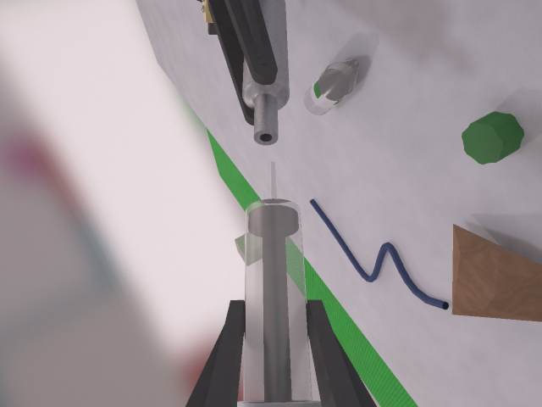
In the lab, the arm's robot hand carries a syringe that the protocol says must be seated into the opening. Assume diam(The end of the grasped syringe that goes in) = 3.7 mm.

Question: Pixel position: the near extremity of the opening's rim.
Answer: (265, 133)
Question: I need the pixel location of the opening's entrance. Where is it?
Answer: (266, 137)
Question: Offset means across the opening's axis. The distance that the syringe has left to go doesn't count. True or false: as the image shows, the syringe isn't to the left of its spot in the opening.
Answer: True
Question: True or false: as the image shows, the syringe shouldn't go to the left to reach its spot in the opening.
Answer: False
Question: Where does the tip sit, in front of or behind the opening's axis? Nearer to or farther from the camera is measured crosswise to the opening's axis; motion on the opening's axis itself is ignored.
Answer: behind
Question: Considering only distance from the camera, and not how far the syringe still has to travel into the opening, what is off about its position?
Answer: It is too far from the camera
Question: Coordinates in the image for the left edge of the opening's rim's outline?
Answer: (259, 137)
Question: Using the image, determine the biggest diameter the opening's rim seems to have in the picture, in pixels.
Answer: 13
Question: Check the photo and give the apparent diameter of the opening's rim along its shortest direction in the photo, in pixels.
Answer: 8
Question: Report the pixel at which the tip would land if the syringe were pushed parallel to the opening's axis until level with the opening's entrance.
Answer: (271, 139)
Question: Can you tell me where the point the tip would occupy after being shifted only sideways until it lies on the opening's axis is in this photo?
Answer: (266, 161)
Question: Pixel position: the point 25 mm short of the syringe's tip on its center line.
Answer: (273, 211)
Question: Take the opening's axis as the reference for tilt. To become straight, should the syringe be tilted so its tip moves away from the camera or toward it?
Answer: It should be tilted so its tip moves away from the camera.
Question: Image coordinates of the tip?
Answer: (271, 163)
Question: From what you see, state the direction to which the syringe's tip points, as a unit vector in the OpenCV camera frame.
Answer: [-0.02, -0.89, 0.46]
